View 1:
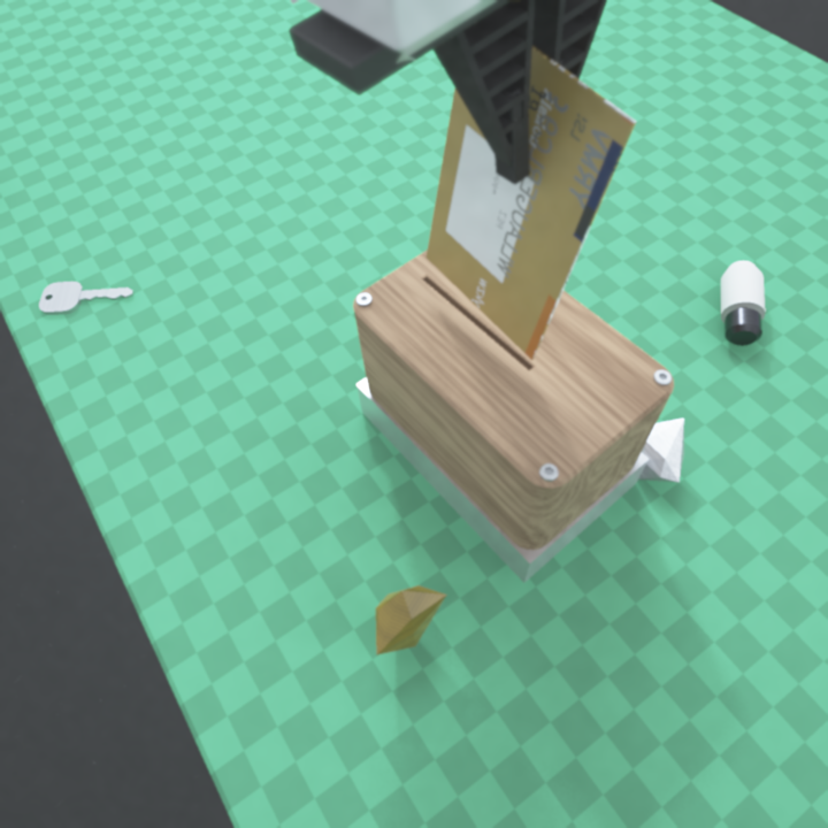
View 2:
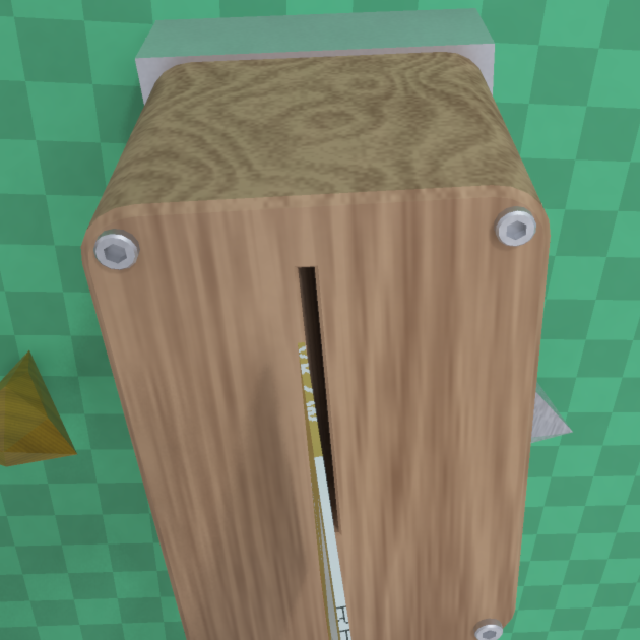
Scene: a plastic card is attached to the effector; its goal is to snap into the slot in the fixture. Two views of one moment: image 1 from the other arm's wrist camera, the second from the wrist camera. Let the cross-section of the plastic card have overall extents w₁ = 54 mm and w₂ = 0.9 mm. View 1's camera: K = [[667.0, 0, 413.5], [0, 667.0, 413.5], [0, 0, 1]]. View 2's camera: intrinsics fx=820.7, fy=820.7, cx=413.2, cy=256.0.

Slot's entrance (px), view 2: [320, 418]
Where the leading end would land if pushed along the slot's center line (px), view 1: [476, 325]
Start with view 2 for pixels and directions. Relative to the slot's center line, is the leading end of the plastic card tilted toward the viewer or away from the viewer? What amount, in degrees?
5° toward
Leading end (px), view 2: [313, 475]
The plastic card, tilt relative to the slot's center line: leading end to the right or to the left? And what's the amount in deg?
7° left
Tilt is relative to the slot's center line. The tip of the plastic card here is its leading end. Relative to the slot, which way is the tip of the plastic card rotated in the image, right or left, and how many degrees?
Left, 7 degrees
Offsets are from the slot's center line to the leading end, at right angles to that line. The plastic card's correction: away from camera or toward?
Toward the camera.
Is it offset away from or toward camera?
Away
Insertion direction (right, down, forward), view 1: [0.04, 0.53, 0.85]
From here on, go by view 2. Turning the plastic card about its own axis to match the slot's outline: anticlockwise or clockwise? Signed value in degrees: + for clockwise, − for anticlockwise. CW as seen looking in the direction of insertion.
-1
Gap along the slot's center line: 10 mm
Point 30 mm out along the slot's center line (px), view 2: [320, 589]
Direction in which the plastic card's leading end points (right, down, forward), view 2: [-0.21, -0.61, 0.76]
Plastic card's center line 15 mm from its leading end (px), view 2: [326, 567]
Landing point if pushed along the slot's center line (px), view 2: [314, 427]
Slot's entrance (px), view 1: [475, 320]
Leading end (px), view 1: [477, 306]
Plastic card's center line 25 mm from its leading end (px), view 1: [492, 252]
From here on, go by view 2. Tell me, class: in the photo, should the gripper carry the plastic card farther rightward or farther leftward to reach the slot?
It should carry it farther rightward.
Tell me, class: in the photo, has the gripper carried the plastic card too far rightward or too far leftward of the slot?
It has carried it too far leftward.
